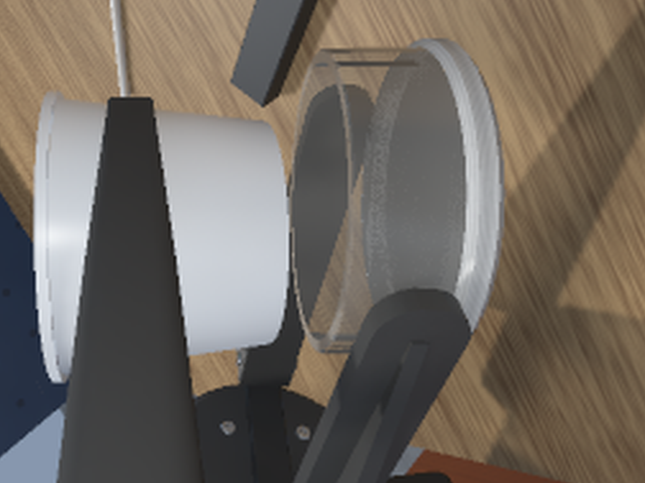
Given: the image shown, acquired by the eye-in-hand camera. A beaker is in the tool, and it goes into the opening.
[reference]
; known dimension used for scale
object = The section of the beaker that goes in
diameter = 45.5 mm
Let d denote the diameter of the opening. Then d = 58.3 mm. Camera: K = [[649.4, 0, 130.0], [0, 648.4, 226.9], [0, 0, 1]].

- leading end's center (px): [262, 232]
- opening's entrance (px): [314, 202]
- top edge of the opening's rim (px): [315, 65]
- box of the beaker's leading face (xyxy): [243, 121, 289, 342]
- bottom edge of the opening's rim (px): [313, 337]
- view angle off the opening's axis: 79.0°
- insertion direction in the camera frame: [1.00, 0.00, -0.08]
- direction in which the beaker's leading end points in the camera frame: [1.00, -0.02, 0.00]
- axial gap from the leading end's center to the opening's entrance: 12 mm
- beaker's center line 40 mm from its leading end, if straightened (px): [71, 231]

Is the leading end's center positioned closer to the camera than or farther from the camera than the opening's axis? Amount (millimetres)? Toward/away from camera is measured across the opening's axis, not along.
Can't tell exactly from this view: somewhere between 13 mm closer and 1 mm closer. A closer look or another angle would help.

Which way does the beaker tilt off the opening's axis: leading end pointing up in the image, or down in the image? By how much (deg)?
up, 1.2°

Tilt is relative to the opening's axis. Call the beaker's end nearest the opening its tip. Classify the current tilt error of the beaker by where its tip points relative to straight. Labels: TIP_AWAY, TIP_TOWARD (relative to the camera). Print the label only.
TIP_AWAY

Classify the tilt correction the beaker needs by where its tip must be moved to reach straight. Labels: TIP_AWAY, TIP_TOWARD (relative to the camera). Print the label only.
TIP_TOWARD
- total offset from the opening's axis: 9 mm
